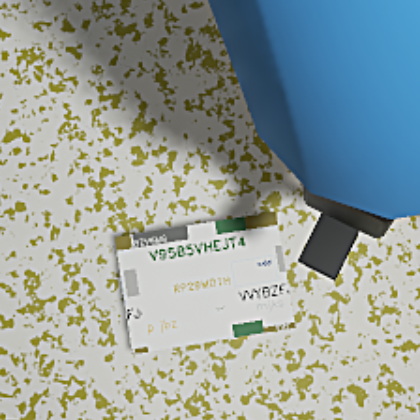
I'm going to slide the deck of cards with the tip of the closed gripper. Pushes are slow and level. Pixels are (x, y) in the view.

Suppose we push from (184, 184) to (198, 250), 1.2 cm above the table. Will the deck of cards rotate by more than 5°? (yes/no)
no
